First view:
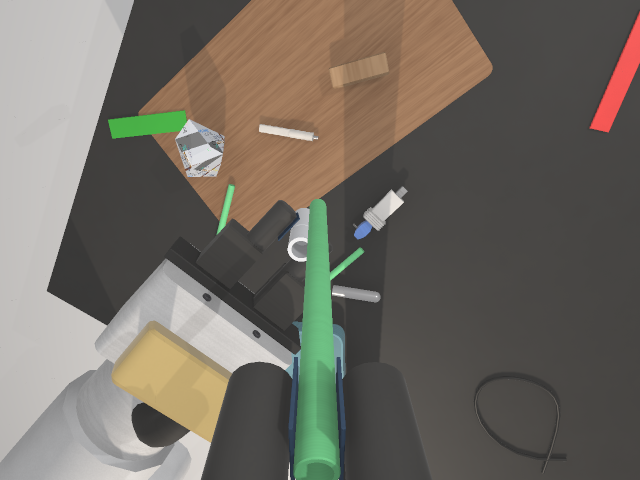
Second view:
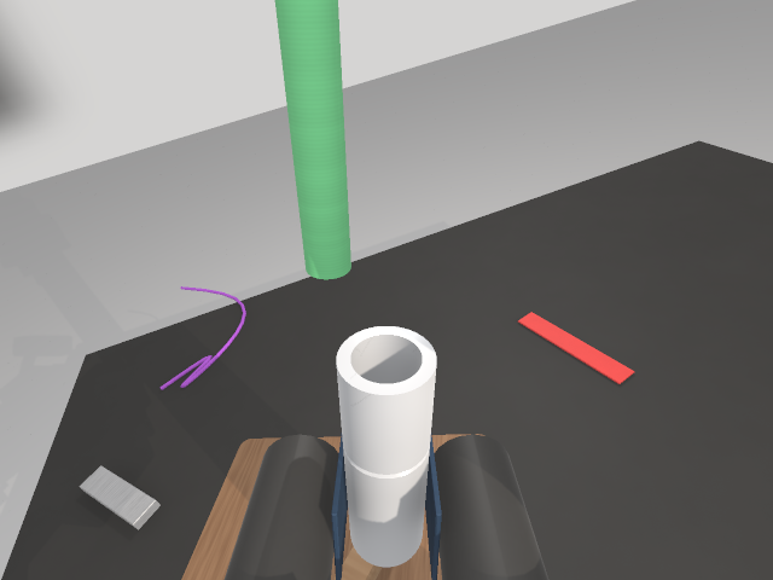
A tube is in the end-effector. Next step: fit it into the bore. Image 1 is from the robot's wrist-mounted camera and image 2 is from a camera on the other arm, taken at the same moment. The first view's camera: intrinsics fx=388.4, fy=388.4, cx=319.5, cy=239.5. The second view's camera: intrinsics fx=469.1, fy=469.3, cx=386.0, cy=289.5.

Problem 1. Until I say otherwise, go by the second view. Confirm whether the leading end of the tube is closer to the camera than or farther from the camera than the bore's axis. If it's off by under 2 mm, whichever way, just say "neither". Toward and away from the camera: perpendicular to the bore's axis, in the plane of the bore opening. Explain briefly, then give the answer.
The second view: tip at [328, 267], bore at [386, 357]
The first view: tip at [317, 206], bore at [301, 249]
Let g be the gap along the axis, d the offset away from the second view's camera, and s the offset to the right in the second view
s ≈ -8.1 mm
In the second view it looks 15.5 mm out along the axis: 0.74 g + 0.68 d + 0.06 s = 15.5
In the first view it looks -21.1 mm out along the axis: 0.44 g - 0.75 d + 0.5 s = -21.1
Solving: g = 0.5 mm, d = 23.0 mm
Answer: farther

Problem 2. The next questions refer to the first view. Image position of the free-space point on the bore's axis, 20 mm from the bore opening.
[299, 268]

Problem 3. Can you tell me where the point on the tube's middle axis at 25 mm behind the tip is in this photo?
[317, 226]

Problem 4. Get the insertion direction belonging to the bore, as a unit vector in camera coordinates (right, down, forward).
[0.00, -0.41, 0.91]

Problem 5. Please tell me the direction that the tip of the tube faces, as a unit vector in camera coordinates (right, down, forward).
[0.00, -0.41, 0.91]

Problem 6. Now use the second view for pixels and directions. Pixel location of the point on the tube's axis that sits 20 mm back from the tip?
[319, 152]

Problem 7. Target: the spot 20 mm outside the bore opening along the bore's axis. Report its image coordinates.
[386, 223]

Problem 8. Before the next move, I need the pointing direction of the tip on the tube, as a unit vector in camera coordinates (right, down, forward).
[0.00, 0.82, 0.57]

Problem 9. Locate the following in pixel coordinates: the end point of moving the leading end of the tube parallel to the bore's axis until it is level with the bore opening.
[328, 269]

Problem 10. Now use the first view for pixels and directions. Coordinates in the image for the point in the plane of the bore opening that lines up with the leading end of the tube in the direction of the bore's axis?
[317, 206]

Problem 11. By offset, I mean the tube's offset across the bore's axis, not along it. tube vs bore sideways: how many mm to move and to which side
7.1 mm, left

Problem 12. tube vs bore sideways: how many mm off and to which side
7.1 mm, right
